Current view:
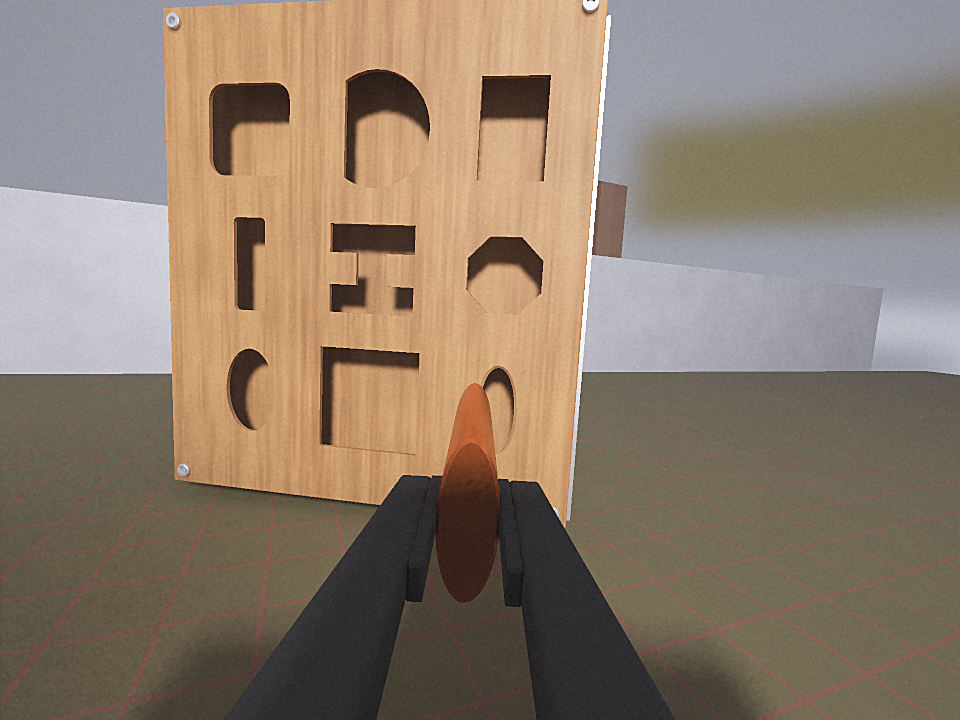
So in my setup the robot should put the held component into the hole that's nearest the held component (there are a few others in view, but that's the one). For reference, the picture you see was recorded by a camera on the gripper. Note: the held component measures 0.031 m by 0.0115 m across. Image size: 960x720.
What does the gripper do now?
Swing the held component's back end 9 deg left, pivoting on its leading end. Shift the held component 3.7 mm right. Then push it straight in.
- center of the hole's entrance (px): (496, 412)
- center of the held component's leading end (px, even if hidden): (472, 432)
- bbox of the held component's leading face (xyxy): [455, 386, 489, 478]
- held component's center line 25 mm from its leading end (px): (471, 460)
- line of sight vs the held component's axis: 16 deg
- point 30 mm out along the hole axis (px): (484, 433)
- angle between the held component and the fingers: 0 deg
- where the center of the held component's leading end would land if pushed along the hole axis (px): (486, 411)
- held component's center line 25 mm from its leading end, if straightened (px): (456, 459)
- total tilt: 9 deg
